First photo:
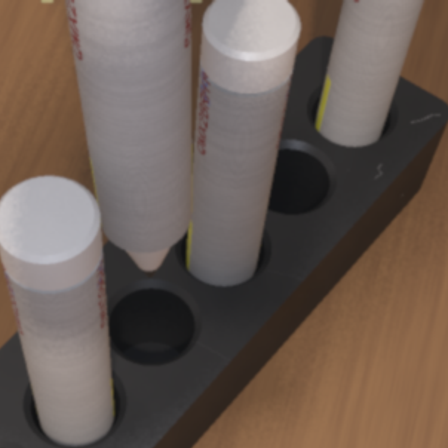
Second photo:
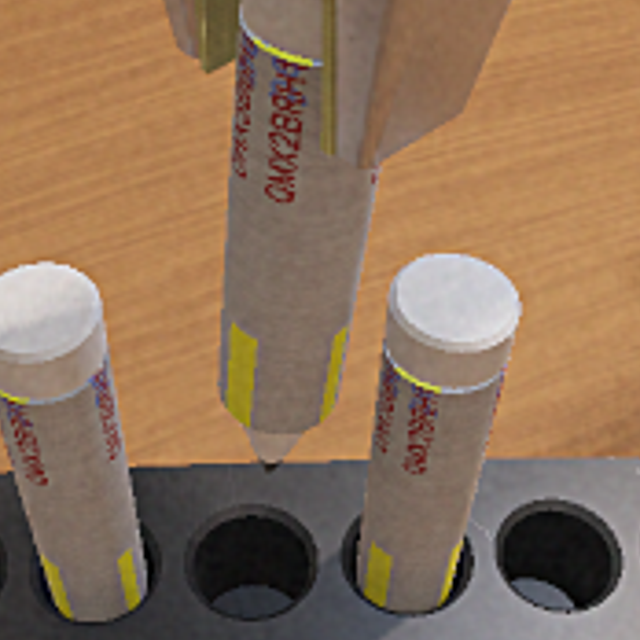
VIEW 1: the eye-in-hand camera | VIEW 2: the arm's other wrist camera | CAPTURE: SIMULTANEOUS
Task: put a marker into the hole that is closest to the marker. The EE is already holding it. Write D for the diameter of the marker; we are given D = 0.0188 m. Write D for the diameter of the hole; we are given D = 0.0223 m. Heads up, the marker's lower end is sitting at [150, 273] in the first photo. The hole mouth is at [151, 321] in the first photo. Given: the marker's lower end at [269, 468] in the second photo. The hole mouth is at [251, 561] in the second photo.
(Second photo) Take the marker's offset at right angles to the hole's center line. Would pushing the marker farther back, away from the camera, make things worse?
Yes
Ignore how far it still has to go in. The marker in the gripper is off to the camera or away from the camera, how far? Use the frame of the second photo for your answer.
Away from the camera, 2 mm.
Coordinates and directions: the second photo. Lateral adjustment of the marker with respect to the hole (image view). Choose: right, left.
Left
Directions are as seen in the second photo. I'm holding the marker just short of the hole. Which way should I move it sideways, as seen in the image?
Left.
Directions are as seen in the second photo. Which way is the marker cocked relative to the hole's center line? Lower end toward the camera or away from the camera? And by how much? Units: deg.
0 degrees
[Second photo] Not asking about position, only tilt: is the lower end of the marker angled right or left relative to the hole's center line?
left
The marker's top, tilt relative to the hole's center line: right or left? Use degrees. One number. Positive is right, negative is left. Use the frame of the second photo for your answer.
+4
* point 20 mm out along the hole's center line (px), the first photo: [152, 277]
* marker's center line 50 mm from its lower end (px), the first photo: [138, 125]
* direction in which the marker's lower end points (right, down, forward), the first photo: [0.07, 0.36, 0.93]
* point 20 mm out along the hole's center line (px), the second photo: [249, 504]
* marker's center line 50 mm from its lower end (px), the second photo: [292, 270]
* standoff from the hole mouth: 28 mm
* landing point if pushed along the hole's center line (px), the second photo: [269, 550]
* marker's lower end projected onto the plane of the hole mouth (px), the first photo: [149, 335]
